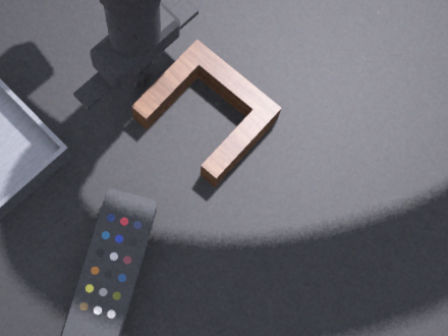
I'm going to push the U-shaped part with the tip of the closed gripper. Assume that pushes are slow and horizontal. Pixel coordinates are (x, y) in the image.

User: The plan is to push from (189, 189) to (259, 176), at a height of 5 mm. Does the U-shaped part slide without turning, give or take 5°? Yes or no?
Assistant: No
